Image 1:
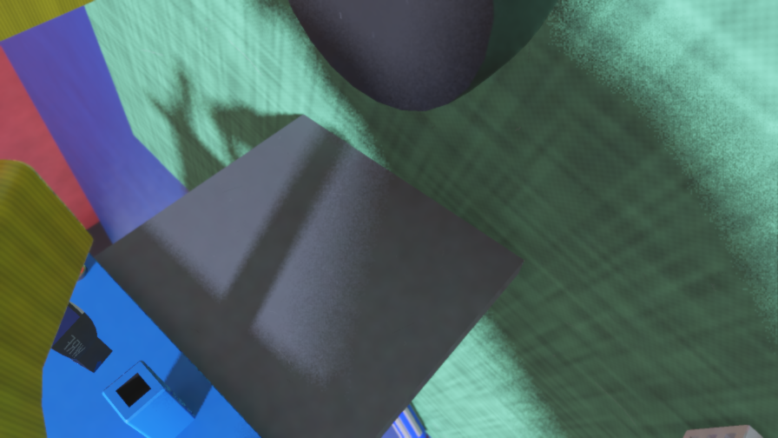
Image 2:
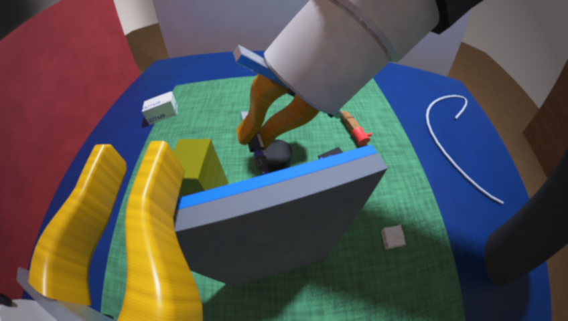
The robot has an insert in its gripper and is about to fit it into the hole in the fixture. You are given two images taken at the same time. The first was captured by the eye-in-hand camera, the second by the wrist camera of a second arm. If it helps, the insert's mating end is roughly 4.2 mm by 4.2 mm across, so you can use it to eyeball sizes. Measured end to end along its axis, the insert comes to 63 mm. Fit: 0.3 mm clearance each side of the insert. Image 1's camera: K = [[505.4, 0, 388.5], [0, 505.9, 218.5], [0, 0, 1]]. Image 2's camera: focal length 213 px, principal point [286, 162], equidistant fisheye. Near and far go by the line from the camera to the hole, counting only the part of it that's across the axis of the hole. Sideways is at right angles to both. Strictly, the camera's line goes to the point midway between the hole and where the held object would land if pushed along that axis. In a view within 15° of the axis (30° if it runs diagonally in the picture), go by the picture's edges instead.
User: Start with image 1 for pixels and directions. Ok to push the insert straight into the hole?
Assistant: No. Twist the insert 16 degrees clockwise, as seen from its rear end. Then push it straight in.
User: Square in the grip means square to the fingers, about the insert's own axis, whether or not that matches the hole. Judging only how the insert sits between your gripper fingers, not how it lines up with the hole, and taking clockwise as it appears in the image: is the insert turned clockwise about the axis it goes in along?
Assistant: Yes
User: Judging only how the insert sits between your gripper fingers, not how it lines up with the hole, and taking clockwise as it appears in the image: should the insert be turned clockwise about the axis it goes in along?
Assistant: No
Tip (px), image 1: [94, 356]
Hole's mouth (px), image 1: [133, 389]
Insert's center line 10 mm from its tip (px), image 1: [64, 331]
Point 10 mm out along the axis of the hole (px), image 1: [111, 370]
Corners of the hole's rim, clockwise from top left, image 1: [115, 390], [137, 372], [151, 388], [129, 407]
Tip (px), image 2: [265, 175]
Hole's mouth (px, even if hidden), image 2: [273, 196]
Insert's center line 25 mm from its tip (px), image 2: [256, 147]
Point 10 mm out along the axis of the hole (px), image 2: [268, 183]
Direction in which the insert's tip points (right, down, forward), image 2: [0.32, 0.75, -0.57]
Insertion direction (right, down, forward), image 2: [0.32, 0.75, -0.57]
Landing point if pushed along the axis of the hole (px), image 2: [272, 196]
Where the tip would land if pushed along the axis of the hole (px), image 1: [132, 389]
